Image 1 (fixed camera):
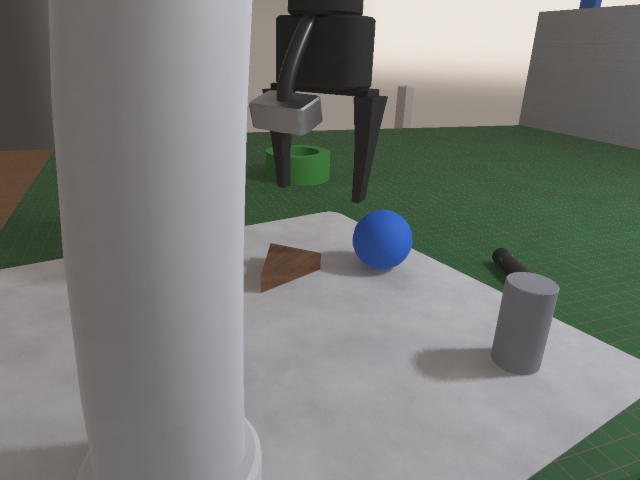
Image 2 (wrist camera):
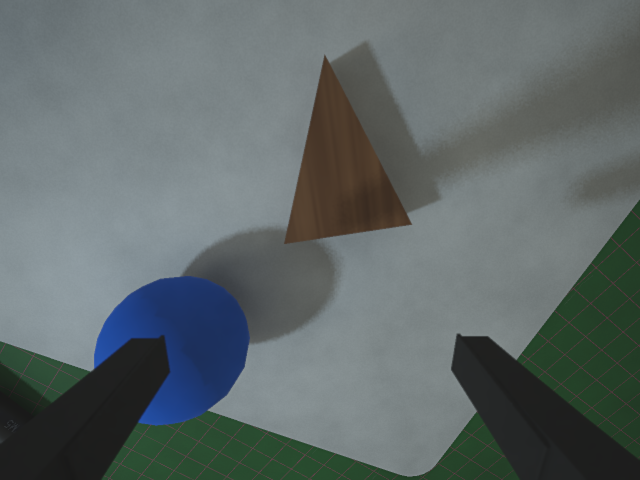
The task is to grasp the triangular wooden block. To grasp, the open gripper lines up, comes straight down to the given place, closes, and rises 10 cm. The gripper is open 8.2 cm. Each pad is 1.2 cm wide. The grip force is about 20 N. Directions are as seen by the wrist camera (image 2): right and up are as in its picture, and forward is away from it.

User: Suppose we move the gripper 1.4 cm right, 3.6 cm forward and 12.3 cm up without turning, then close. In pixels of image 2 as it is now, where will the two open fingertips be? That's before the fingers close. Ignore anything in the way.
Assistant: [246, 15] and [447, 19]

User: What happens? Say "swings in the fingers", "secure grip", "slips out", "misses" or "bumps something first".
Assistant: misses

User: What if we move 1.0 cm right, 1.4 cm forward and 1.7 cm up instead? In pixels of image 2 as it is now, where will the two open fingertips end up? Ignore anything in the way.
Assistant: [219, 287] and [465, 287]

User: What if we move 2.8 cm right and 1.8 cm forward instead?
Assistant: [276, 333] and [512, 331]

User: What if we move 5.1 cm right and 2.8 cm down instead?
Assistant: [345, 451] and [627, 447]
